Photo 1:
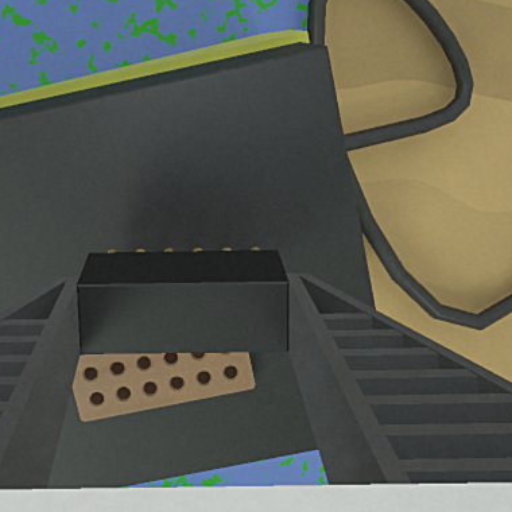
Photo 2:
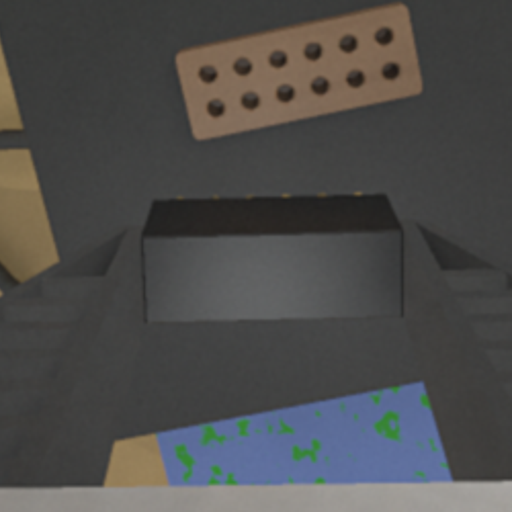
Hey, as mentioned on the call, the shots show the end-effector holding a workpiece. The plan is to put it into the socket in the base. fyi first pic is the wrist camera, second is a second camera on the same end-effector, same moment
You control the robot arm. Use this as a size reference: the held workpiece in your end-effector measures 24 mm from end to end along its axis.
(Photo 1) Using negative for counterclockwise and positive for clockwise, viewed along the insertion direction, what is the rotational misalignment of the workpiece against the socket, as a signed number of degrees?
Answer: +10.9°

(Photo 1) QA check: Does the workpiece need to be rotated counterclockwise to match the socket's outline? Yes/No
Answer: Yes

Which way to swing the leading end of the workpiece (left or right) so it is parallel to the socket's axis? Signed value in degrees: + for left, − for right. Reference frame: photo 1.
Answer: 0.6

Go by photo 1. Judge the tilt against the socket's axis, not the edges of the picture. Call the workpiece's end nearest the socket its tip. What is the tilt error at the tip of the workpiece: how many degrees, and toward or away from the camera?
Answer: 1.6° toward the camera

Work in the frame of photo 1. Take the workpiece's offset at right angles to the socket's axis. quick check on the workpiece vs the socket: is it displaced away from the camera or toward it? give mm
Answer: toward the camera, 21.0 mm

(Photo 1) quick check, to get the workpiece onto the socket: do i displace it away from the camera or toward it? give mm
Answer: away from the camera, 21.0 mm

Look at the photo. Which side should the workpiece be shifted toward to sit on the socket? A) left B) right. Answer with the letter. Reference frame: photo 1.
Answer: A
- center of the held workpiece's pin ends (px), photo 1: [183, 267]
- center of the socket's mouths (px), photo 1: [160, 373]
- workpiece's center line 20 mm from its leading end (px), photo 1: [183, 310]
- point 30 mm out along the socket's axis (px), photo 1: [156, 461]
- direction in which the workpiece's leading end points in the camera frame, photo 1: [0.03, -0.20, 0.98]
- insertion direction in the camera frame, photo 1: [0.02, -0.17, 0.98]
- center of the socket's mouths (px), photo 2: [299, 73]
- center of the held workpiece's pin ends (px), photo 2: [269, 218]
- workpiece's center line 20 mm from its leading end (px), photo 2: [272, 267]
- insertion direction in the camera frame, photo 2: [0.02, -0.20, 0.98]
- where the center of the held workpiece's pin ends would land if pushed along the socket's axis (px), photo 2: [269, 214]
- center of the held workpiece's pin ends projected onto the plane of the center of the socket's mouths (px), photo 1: [183, 264]

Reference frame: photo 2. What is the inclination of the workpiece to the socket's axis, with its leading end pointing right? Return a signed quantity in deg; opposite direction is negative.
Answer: -0.7

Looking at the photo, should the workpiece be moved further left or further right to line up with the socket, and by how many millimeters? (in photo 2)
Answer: Further right, 4.2 mm

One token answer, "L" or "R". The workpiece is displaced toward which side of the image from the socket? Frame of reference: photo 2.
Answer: L
